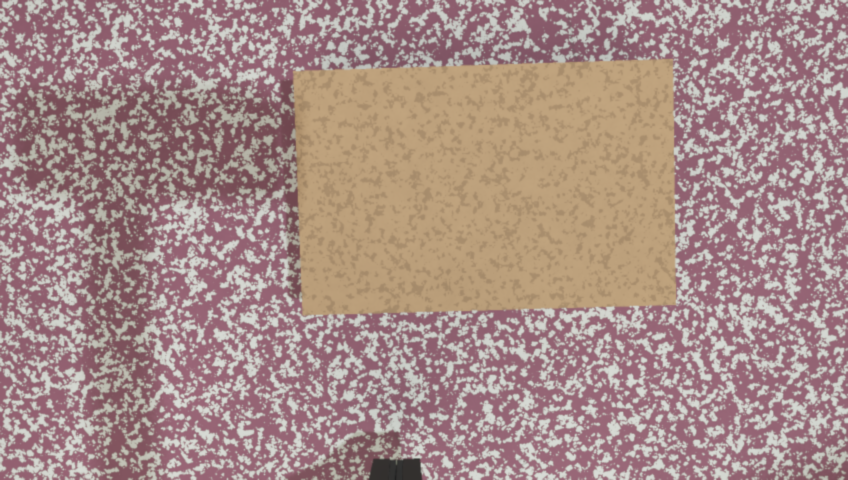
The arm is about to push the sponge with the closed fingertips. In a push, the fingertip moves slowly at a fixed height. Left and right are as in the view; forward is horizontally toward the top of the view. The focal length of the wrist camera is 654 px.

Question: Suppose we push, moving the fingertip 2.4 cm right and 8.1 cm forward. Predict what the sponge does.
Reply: It slides along with almost no turn.
